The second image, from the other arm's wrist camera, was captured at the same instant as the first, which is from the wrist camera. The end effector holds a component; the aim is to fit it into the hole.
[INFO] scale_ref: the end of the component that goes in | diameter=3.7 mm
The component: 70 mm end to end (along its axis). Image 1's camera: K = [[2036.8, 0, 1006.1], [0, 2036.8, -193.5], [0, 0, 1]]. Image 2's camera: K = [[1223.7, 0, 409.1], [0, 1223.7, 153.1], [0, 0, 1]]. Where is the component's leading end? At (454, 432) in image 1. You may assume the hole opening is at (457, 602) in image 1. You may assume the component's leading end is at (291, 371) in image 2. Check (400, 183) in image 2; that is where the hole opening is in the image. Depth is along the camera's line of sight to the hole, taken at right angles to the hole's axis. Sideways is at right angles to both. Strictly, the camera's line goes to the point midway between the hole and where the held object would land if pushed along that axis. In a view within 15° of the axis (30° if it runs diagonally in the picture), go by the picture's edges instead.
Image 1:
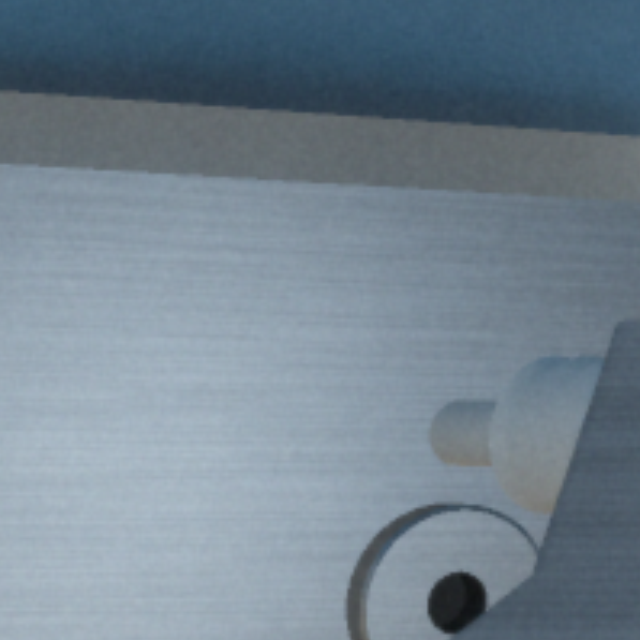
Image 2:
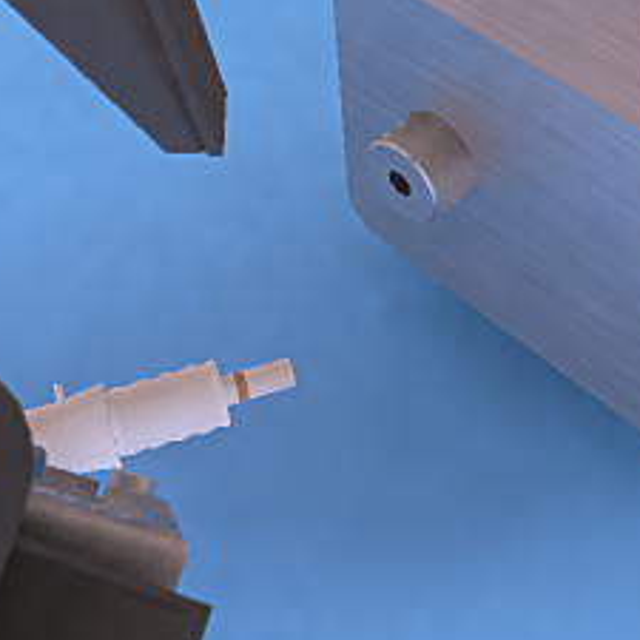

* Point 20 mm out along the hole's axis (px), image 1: (510, 618)
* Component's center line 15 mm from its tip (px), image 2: (176, 405)
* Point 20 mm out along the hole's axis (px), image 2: (290, 270)
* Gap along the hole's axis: 26 mm
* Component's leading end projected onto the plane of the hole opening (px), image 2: (429, 254)
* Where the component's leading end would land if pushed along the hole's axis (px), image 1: (394, 442)
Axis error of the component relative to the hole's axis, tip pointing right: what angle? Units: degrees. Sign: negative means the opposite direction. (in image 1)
-27
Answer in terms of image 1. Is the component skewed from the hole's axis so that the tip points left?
Yes
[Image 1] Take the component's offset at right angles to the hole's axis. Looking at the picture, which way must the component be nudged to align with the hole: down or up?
Down
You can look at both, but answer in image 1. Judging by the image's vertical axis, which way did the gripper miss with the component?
Up
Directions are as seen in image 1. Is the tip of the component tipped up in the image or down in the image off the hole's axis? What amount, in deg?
1° up
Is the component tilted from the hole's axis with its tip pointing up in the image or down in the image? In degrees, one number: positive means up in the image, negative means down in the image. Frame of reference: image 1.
1
